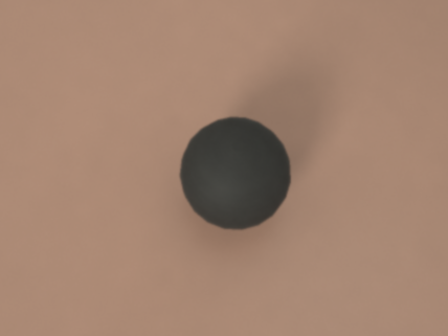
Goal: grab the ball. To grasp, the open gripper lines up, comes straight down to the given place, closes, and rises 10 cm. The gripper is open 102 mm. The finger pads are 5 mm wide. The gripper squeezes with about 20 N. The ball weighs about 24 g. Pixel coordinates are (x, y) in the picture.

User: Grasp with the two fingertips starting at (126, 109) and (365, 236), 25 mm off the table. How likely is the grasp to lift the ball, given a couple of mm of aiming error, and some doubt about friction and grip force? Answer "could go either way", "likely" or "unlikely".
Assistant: likely
